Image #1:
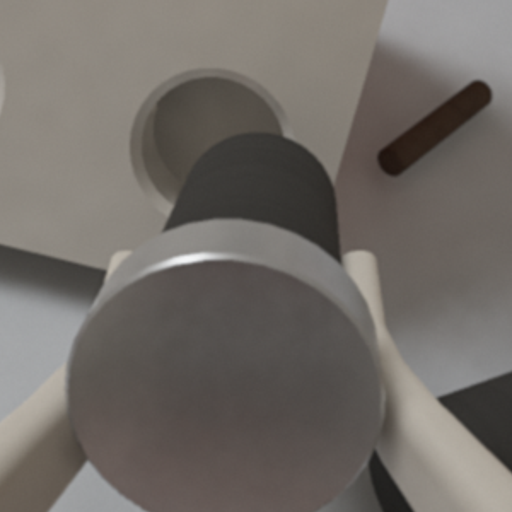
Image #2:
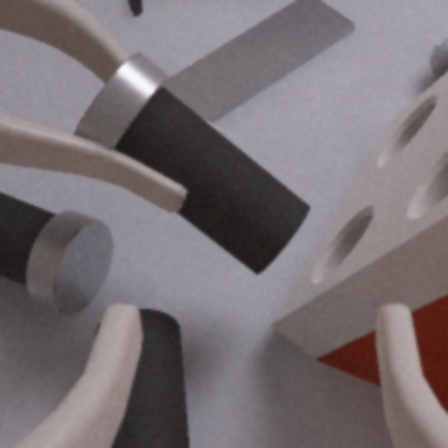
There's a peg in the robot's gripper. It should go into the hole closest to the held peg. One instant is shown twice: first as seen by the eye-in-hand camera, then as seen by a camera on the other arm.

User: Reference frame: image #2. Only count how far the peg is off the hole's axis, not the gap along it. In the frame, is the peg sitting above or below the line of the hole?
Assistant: Below
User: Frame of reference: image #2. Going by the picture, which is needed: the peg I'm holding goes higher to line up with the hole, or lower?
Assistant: higher
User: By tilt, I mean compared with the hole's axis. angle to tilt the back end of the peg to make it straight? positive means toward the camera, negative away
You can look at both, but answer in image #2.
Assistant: +2°
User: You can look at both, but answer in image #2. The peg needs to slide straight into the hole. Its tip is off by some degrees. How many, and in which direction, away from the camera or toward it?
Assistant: 2 degrees, toward the camera.
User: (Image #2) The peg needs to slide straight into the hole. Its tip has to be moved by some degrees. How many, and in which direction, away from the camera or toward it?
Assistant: 2 degrees, away from the camera.
